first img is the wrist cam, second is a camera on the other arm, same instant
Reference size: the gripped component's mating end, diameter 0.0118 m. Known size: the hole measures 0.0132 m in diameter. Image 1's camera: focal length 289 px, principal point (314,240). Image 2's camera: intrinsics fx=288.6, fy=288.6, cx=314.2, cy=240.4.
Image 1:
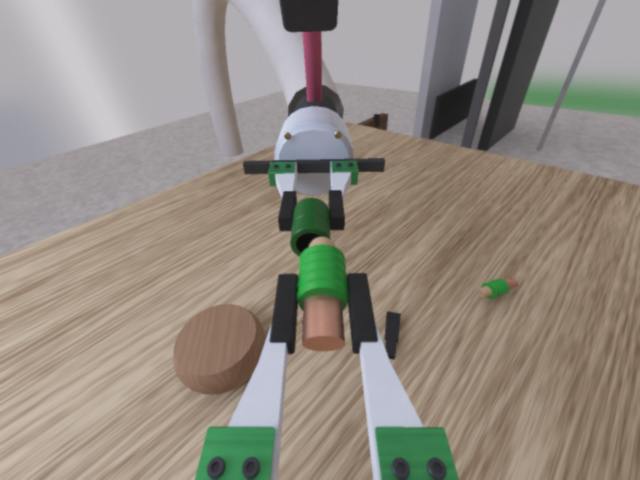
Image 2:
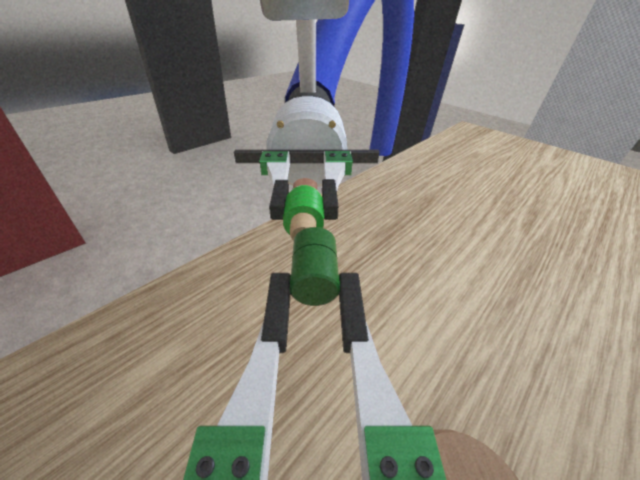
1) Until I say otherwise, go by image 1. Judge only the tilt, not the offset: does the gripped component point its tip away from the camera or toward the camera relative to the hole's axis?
Toward
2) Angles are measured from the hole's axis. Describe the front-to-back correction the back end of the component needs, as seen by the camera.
Leaning toward the camera
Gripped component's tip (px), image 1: (322,245)
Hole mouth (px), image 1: (310,244)
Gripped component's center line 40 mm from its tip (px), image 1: (323,324)
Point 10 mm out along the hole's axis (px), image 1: (309,259)
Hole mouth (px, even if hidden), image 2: (314,242)
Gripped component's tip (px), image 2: (302,236)
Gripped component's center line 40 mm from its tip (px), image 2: (304,192)
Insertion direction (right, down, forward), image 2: [0.00, 0.66, -0.75]
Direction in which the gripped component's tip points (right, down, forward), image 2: [0.00, 0.62, -0.78]
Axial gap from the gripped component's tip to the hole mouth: 2.6 mm
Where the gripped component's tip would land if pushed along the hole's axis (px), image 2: (302,240)
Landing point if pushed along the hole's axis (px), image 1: (321,241)
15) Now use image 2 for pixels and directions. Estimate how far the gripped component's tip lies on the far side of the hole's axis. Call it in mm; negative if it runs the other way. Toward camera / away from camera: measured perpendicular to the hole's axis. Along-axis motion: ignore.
-1.4
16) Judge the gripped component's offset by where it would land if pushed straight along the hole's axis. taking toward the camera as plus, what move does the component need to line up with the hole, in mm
-1.4 mm
